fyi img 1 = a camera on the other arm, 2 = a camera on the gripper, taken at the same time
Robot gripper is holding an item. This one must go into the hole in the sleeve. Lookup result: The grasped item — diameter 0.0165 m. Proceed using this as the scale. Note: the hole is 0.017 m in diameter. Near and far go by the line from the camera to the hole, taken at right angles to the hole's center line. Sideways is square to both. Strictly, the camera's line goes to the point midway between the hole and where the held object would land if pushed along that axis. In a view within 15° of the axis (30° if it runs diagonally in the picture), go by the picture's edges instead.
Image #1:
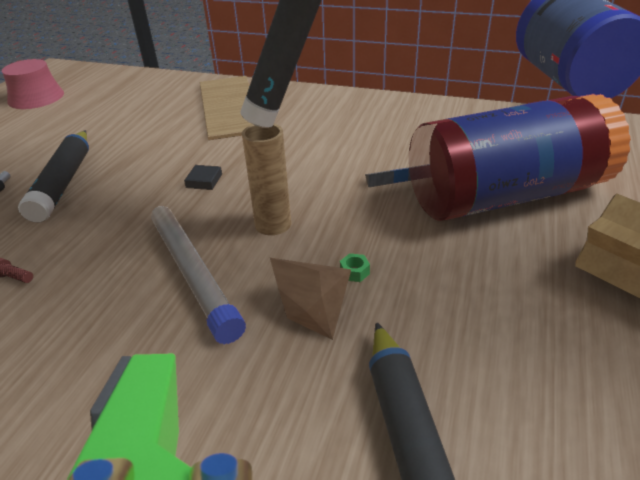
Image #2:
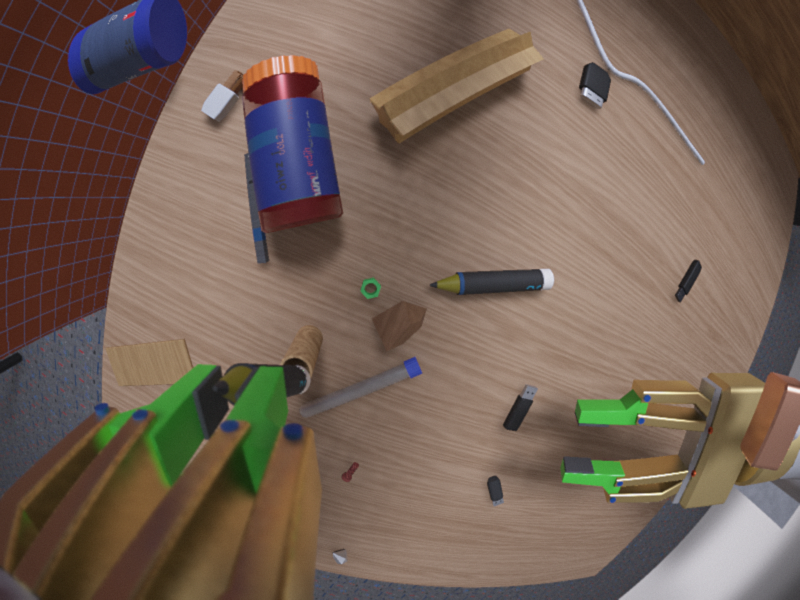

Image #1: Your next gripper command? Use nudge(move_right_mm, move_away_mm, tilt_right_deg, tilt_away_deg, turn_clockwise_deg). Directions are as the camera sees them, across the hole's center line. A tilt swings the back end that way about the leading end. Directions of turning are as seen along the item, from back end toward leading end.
nudge(2.2, 1.8, -26, -3, 0)
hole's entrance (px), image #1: (262, 132)
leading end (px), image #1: (256, 119)
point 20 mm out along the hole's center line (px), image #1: (257, 93)
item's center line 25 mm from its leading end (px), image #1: (274, 70)
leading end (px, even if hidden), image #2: (296, 379)
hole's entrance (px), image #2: (295, 370)
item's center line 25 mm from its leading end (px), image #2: (283, 381)
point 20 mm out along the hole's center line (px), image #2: (289, 386)
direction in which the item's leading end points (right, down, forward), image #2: [-0.04, 0.20, 0.98]
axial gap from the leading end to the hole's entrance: 7.6 mm
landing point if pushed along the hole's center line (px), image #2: (299, 373)
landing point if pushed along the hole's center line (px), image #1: (258, 134)
